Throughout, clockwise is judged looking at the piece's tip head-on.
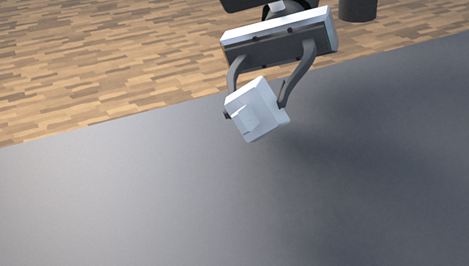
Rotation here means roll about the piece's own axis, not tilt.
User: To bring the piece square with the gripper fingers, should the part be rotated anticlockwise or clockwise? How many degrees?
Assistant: Clockwise, 19°

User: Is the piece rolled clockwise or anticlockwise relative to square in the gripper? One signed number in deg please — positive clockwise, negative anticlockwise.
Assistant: -19
